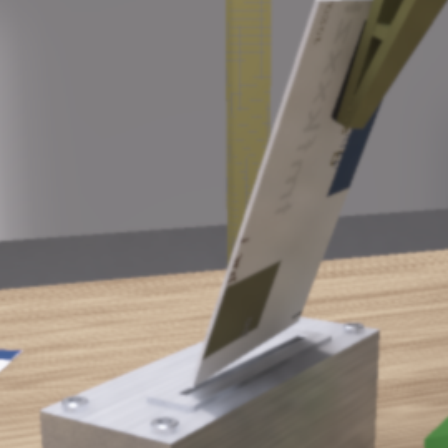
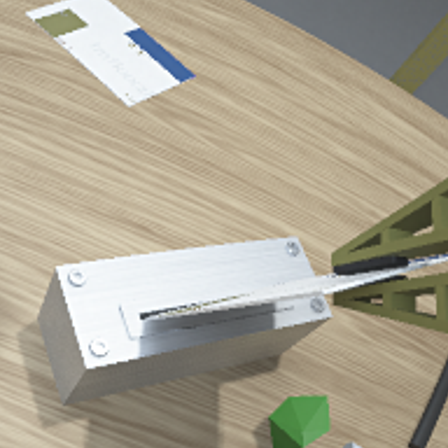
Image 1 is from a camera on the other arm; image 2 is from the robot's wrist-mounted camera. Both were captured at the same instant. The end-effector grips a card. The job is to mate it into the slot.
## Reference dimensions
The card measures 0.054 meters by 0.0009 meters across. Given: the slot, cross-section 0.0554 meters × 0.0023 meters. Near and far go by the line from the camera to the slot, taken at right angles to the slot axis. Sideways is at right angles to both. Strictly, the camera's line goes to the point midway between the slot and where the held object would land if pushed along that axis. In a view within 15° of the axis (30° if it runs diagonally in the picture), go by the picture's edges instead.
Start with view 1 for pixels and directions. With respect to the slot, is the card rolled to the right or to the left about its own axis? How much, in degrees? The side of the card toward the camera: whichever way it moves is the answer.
4 degrees right
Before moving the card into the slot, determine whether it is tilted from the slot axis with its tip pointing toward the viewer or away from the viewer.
Away
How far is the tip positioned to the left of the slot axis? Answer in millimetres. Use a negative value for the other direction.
-0.2
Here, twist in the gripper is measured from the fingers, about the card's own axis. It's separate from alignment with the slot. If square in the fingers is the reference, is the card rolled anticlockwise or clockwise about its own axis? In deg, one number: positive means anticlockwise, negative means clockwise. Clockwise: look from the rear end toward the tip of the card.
16
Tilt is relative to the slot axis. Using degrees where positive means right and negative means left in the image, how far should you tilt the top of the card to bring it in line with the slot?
-17°
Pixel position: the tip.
(248, 351)
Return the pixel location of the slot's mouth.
(248, 362)
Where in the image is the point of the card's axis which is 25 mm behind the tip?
(280, 262)
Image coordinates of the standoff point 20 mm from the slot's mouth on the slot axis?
(247, 282)
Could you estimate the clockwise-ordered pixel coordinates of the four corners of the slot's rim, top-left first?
(178, 393), (298, 335), (306, 336), (186, 395)
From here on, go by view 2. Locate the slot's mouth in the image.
(214, 303)
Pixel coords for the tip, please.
(217, 300)
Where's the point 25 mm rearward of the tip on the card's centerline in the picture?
(259, 293)
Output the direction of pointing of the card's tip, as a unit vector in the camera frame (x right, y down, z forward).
[-0.38, 0.00, 0.92]
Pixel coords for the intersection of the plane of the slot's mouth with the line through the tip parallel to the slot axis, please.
(214, 304)
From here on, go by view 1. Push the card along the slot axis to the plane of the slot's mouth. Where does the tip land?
(248, 362)
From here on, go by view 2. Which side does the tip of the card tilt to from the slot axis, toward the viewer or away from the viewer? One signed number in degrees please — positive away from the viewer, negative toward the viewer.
12
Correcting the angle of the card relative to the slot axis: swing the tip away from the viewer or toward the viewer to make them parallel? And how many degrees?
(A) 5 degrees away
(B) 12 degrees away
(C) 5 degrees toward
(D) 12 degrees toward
D
